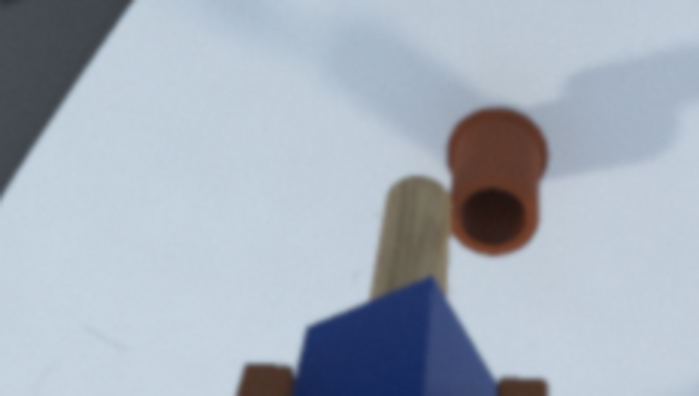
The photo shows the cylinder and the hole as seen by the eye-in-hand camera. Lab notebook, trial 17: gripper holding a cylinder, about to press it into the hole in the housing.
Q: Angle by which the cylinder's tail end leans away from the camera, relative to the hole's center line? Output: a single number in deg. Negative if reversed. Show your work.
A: If it were straight, the cylinder would be seen about 31° from end-on
It's seen about 29° from end-on
Its tail end leans 31 - 29 = 2° nearer to the camera, so its leading end points further from the camera
So: -2
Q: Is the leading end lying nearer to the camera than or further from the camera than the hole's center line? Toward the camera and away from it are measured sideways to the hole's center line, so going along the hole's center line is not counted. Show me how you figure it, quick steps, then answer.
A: Leading end at (418, 204), hole at (492, 217)
Gap along the axis ≈ 3.8 mm
Pushed straight in, it lands at (420, 194)
Its miss has a component of 13.1 px nearer to the camera
Scale that way ≈ 4.39 px/mm
Offset = 13.1 / 4.39 = 3.0 mm
So: Nearer
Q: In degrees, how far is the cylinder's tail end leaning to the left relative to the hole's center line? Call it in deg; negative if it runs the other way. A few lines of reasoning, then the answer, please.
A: Leading end at (418, 204)
50 mm back along its center line: (400, 366)
If it were straight, that would be at (386, 372)
The difference has a component of 13.7 px to the right
At about 6.6 px/mm, that's 13.7 / 6.6 = 2.1 mm
Its tail end leans asin(2.1 / 50) = 2° that way, so its leading end points to the left
So: -2
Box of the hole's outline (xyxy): [458, 187, 527, 246]
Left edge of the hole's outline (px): (459, 213)
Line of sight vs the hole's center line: 31°
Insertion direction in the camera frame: [0.09, -0.61, 0.78]
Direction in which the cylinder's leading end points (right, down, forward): [0.05, -0.60, 0.80]
